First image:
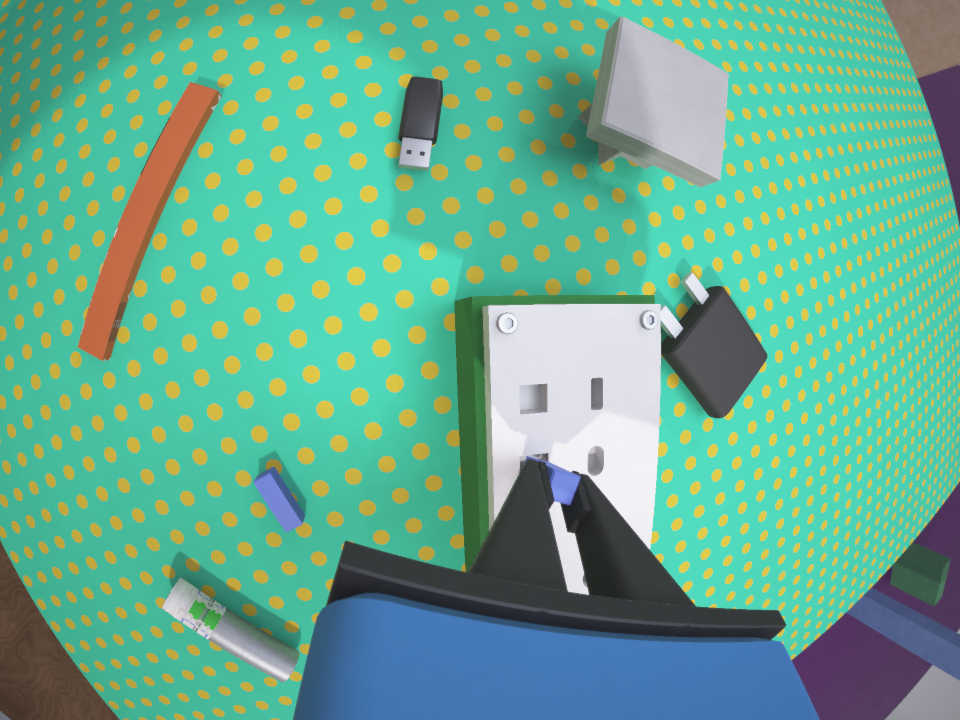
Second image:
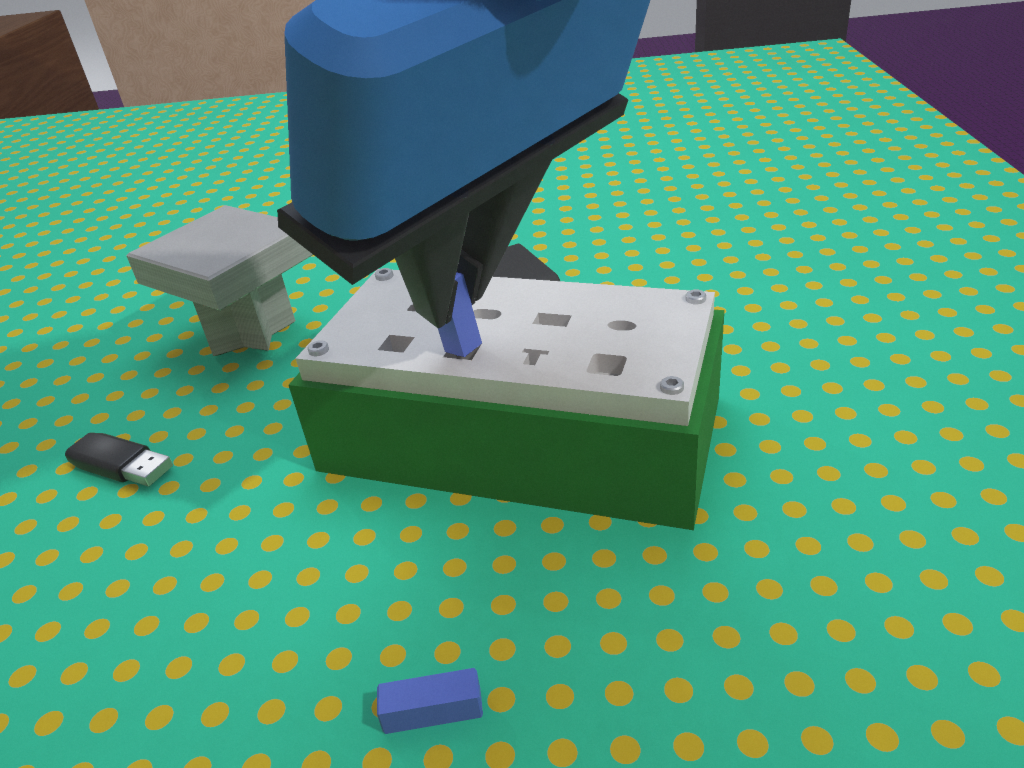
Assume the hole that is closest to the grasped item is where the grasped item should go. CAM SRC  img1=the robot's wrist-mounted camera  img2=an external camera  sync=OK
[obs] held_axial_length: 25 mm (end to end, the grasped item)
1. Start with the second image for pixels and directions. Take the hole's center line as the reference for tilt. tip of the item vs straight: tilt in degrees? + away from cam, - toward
-4°
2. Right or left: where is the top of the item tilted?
left
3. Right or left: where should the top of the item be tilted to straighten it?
right
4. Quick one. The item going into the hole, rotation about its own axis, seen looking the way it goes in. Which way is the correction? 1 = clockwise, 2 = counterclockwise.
2
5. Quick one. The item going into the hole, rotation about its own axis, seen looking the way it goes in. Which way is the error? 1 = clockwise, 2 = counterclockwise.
1
